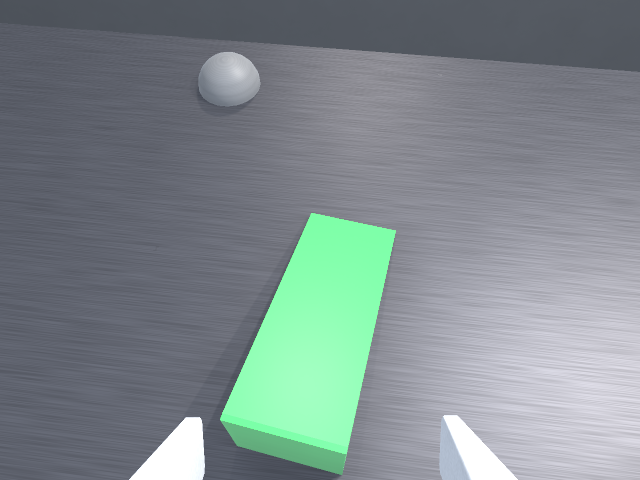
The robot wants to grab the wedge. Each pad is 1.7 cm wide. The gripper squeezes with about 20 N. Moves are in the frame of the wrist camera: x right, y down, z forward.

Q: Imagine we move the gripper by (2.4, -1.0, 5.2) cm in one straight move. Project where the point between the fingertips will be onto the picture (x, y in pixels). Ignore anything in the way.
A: (388, 359)

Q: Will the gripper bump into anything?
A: Yes.

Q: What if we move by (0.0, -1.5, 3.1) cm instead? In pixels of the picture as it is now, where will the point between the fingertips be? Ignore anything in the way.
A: (321, 360)
